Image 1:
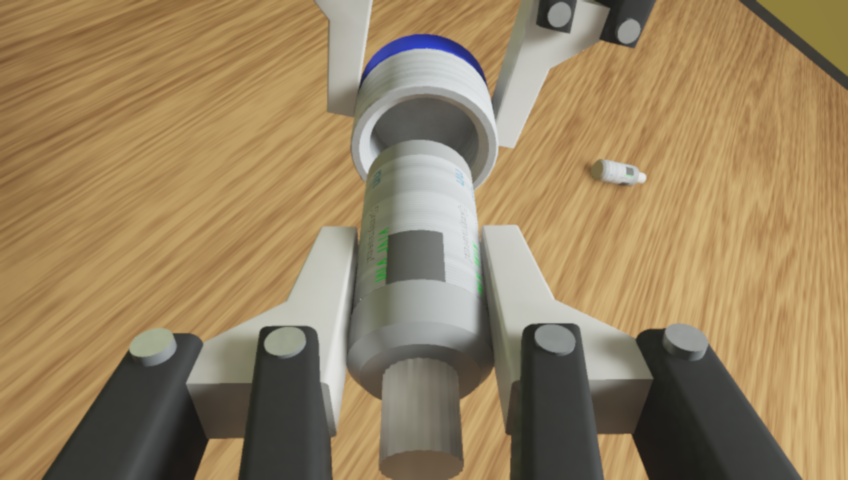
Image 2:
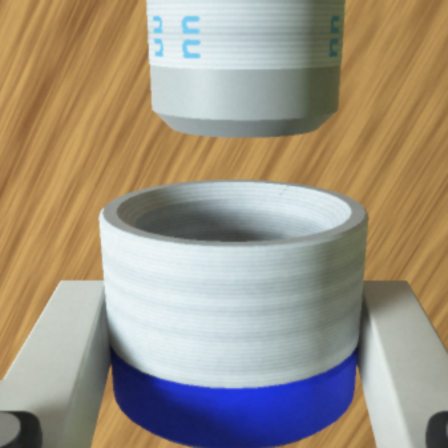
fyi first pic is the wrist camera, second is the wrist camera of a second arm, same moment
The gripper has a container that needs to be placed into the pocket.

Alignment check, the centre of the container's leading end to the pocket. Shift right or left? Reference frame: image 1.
right

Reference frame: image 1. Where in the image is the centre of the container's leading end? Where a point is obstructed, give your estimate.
(418, 178)

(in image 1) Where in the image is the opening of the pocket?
(424, 152)

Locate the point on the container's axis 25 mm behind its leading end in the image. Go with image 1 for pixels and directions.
(419, 272)

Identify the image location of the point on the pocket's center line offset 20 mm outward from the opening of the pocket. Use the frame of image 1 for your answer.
(425, 215)

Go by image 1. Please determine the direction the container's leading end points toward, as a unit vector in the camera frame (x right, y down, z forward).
[-0.01, -0.70, 0.71]

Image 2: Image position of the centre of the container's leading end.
(244, 126)

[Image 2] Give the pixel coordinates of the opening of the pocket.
(233, 207)

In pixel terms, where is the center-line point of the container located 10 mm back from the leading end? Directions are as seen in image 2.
(245, 29)

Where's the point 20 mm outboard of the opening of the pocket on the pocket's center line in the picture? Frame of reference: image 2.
(233, 22)

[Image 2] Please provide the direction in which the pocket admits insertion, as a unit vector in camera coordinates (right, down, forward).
[0.00, 0.92, 0.40]

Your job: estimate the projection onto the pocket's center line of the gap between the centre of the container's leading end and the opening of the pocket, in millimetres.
9.3

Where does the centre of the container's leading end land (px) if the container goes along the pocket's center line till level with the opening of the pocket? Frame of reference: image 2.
(244, 207)

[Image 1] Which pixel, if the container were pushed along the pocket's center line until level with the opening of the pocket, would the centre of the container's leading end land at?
(418, 151)
